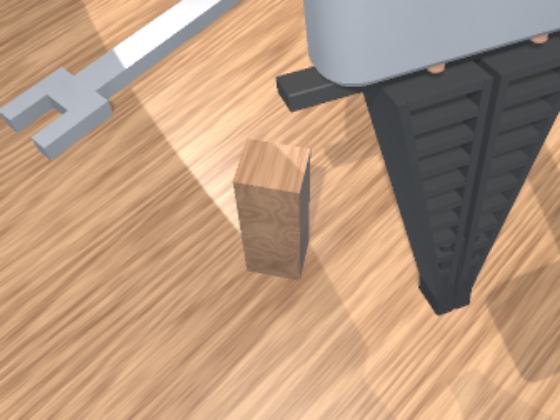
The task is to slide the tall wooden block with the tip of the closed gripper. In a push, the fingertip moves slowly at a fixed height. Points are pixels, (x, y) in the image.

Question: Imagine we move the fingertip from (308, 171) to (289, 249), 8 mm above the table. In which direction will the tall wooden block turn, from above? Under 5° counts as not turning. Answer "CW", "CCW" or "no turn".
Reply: CW
